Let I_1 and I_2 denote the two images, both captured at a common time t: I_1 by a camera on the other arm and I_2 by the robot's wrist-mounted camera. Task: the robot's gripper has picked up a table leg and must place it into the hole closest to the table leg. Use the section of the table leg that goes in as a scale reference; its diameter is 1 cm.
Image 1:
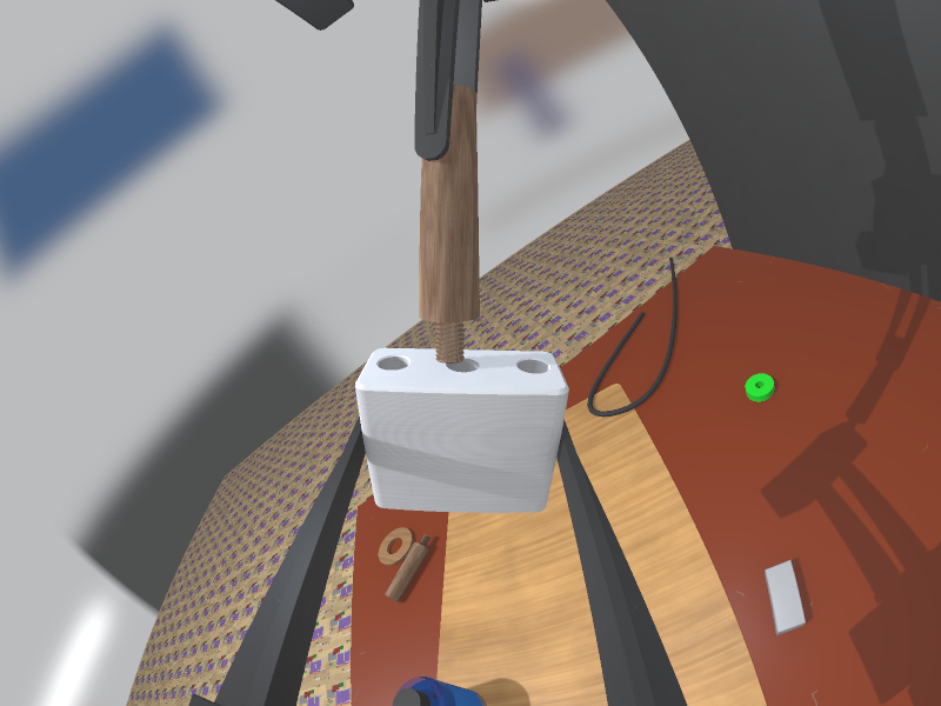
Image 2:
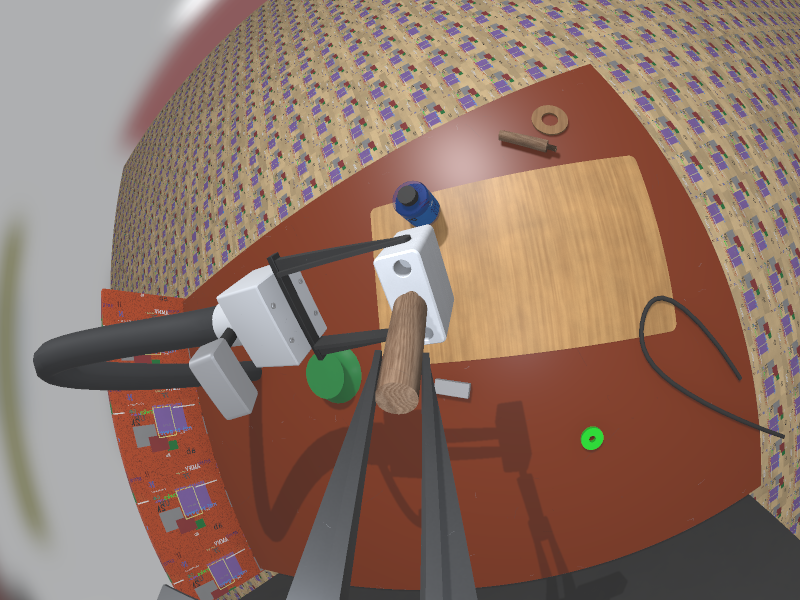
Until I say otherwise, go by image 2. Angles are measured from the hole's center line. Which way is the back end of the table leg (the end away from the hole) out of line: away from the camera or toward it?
Toward it

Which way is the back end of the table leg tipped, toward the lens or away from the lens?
Toward the lens

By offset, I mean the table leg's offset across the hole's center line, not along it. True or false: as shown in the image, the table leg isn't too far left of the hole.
False

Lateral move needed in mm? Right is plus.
2.7 mm

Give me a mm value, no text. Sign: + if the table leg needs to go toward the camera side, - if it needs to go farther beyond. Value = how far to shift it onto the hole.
-3.7

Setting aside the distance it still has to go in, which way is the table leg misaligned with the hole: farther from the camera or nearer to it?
Nearer

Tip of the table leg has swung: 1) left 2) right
1

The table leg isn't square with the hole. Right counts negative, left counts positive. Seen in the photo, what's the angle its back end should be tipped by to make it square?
7°

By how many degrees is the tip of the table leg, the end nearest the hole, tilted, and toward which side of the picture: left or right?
7° to the left
